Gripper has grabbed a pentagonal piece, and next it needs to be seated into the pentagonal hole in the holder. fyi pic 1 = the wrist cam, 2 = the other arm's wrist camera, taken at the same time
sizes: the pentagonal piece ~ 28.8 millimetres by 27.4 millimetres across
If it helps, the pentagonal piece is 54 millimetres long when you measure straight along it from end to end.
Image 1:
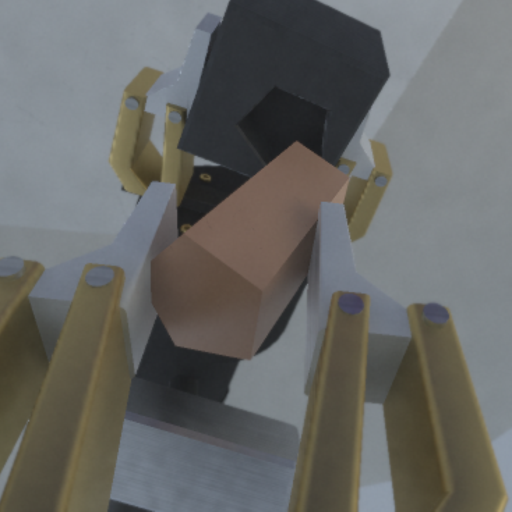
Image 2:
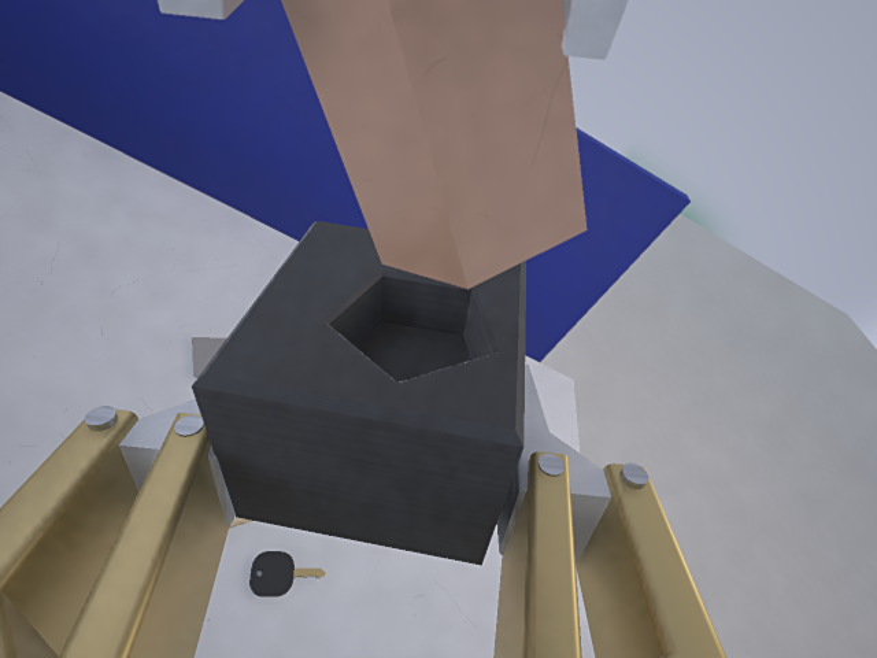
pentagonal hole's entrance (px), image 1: (285, 131)
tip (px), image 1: (303, 190)
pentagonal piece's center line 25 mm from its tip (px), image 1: (265, 231)
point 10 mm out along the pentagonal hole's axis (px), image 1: (283, 148)
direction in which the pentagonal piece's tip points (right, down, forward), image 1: [0.37, -0.38, 0.85]
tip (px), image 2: (481, 232)
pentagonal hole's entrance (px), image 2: (415, 318)
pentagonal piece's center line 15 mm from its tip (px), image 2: (455, 127)
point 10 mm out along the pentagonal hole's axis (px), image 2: (420, 272)
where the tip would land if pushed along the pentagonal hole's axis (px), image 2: (462, 340)
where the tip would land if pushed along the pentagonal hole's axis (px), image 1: (306, 151)
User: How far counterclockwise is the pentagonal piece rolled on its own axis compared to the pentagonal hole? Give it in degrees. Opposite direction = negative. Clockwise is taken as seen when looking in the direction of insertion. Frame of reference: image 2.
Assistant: -2
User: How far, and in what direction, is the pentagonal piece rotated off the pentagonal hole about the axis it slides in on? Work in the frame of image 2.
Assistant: 2 degrees clockwise
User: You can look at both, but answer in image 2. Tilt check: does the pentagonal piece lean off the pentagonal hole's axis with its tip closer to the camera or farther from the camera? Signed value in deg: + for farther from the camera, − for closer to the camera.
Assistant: -4
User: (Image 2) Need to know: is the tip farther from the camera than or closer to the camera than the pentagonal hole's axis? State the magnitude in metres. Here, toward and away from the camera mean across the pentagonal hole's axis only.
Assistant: 0.0043 m closer
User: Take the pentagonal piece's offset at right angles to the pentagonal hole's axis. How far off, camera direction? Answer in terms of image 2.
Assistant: 4.3 mm too close to the camera.
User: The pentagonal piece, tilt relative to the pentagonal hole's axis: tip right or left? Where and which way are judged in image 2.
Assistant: right
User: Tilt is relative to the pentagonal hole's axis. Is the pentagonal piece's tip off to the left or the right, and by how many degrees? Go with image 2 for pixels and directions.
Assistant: The right, 22°
